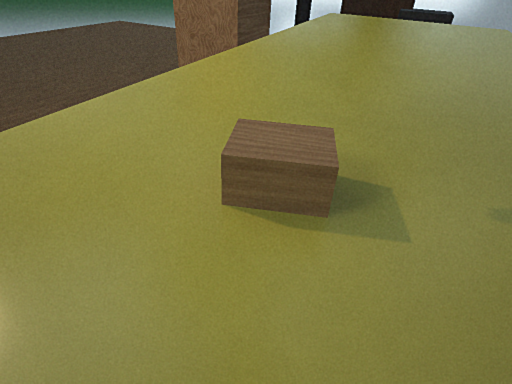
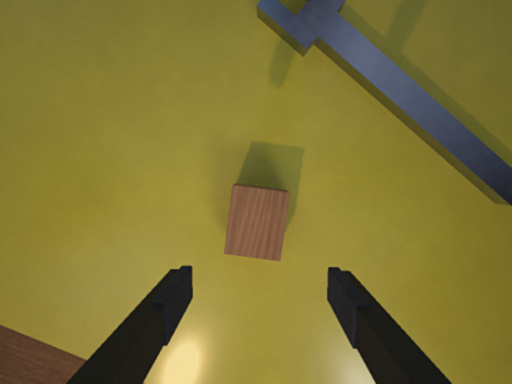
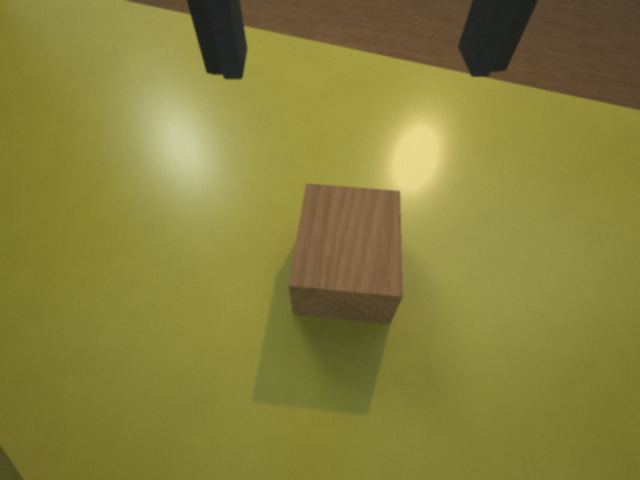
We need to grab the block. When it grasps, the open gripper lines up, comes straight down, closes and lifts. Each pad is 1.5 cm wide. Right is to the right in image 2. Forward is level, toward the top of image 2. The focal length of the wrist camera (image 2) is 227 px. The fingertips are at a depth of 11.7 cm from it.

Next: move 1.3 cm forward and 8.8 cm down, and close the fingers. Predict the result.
It's held firmly, and lifts cleanly.
